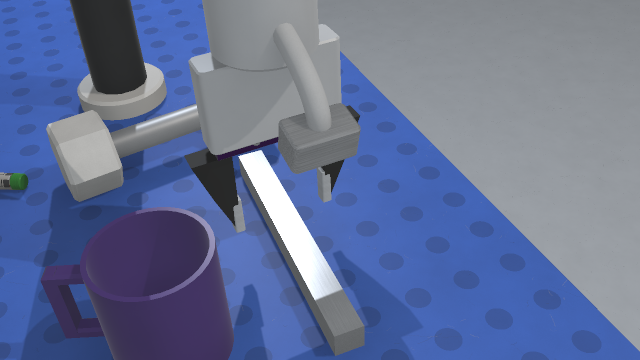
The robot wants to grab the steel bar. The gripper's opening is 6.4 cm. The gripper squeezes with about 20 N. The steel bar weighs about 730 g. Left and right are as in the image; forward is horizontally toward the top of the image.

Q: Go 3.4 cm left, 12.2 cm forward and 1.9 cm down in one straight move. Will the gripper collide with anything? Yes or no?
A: No
